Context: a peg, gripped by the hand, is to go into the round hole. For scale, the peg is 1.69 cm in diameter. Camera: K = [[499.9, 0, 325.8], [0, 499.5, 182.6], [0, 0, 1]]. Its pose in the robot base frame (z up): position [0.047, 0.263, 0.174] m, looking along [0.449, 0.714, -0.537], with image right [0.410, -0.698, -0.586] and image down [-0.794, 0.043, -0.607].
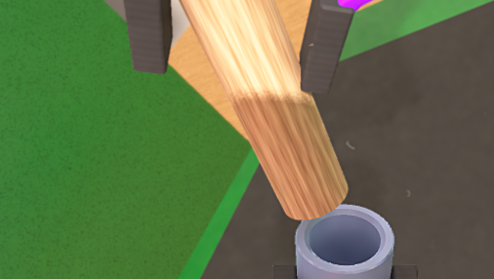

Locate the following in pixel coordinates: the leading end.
(315, 196)

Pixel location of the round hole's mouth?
(344, 235)

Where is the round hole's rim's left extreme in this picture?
(308, 234)

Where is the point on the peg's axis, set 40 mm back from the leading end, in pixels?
(249, 48)

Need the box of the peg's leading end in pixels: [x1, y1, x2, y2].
[284, 175, 347, 220]

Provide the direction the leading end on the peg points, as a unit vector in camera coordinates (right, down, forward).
[0.33, 0.77, 0.54]

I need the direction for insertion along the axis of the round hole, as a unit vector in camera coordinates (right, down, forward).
[0.00, 0.79, 0.61]

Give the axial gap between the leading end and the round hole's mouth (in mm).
6 mm

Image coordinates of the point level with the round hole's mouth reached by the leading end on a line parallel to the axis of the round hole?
(315, 215)

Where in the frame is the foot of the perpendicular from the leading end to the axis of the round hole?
(345, 216)

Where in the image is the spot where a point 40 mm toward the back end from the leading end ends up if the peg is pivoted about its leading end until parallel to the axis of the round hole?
(313, 41)

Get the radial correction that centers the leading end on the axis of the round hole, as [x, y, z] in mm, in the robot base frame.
[-3.1, -8.9, -3.9]

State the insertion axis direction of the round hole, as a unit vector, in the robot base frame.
[-0.35, 0.48, -0.81]

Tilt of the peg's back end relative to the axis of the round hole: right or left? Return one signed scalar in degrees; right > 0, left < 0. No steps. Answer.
-19.4

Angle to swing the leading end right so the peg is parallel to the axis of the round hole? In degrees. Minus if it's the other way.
-19.4

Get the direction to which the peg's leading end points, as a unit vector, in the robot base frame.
[-0.23, 0.19, -0.95]

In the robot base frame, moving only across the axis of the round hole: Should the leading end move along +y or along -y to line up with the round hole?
-y

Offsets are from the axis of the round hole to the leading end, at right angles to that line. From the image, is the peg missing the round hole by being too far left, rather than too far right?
Yes

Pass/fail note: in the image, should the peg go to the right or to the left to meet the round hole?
To the right

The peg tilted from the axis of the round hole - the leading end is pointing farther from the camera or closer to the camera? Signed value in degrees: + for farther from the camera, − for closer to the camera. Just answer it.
-2.4

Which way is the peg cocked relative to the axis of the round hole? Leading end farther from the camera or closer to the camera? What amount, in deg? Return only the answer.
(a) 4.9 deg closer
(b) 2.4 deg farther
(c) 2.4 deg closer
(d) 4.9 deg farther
c

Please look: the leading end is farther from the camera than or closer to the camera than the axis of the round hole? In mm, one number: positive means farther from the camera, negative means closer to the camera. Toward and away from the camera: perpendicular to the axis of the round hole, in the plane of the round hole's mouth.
7
